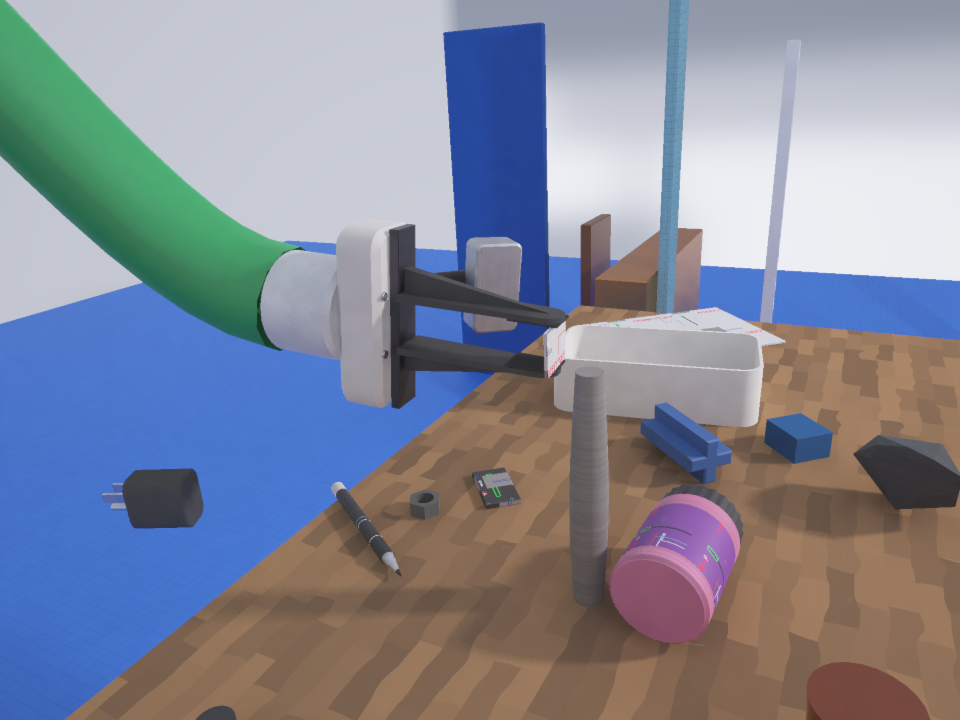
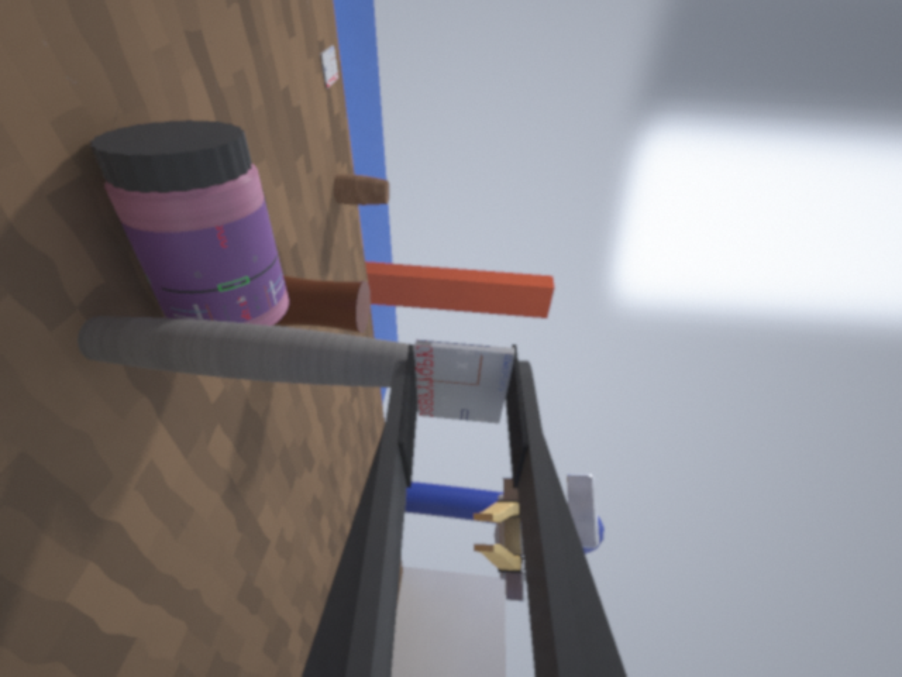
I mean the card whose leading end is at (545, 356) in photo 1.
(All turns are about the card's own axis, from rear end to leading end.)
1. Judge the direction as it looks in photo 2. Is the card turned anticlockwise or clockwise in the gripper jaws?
clockwise
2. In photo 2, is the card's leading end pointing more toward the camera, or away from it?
away
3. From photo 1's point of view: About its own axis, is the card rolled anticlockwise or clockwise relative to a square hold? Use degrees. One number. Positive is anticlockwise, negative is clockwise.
4
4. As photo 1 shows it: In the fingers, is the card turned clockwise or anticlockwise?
anticlockwise
